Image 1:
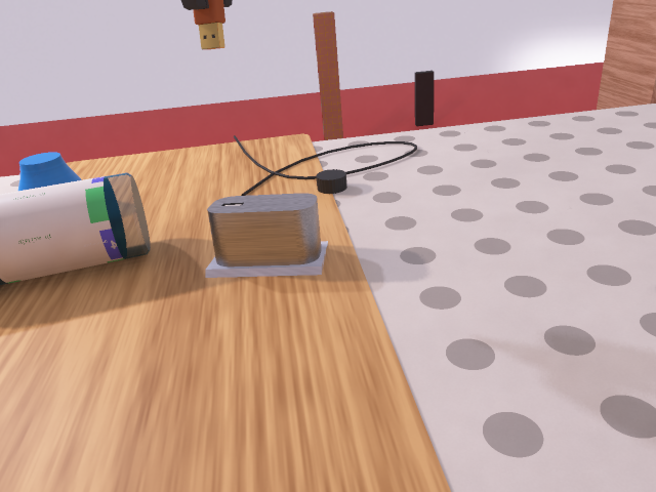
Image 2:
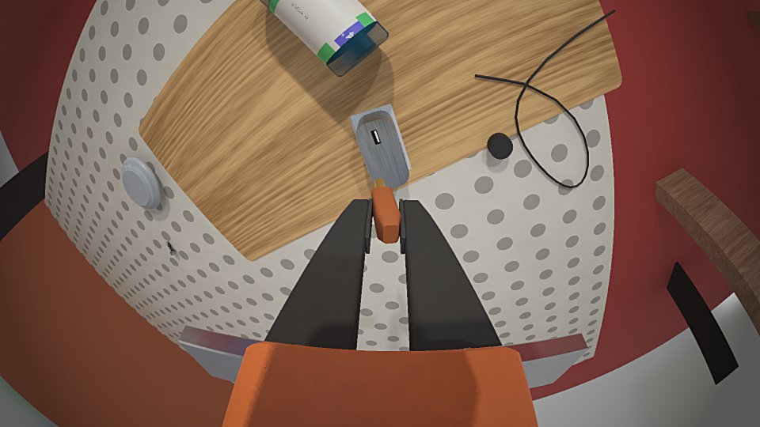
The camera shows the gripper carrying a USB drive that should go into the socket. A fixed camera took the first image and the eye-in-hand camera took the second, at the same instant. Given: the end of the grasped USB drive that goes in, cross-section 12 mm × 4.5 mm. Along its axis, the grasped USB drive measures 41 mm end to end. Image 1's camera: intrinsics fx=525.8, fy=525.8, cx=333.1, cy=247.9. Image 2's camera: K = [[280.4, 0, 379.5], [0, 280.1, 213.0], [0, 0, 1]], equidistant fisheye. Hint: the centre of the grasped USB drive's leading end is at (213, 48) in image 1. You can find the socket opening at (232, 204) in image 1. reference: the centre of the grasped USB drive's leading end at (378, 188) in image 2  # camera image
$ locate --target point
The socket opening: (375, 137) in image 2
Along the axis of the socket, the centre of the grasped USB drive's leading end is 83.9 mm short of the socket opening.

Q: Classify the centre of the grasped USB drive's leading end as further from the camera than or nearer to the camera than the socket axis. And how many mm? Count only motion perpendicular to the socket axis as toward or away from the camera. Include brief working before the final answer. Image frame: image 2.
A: Image 2: leading end at (378, 188), socket at (375, 137)
Image 1: leading end at (213, 48), socket at (232, 204)
Let g be the gap along the axis, d the offset away from image 2's camera, and s the offset to the right in image 2
s ≈ 1.1 mm
In image 2 it looks 27.0 mm out along the axis: 0.3 g + 0.95 d - 0.01 s = 27.0
In image 1 it looks 80.4 mm out along the axis: 0.96 g - 0.17 d + 0.23 s = 80.4
Solving: g = 83.8 mm, d = 2.0 mm
Final answer: 2.0 mm further
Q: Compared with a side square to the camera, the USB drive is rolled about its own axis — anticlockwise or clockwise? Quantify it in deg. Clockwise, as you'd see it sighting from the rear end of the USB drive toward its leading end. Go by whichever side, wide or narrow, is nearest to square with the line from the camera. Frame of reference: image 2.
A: 13° clockwise
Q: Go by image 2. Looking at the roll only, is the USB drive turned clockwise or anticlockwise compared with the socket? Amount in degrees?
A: 18° clockwise
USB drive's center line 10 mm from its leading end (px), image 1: (210, 27)
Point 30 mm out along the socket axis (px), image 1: (224, 152)
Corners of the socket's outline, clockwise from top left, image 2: (370, 131), (376, 129), (381, 143), (375, 145)
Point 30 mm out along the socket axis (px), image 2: (376, 150)
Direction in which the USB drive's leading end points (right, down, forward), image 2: [-0.12, -0.51, 0.85]
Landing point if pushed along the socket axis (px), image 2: (377, 139)
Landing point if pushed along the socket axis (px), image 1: (236, 203)
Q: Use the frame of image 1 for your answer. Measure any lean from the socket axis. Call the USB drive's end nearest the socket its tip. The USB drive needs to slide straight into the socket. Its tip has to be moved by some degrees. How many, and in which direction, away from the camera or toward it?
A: 6 degrees, away from the camera.
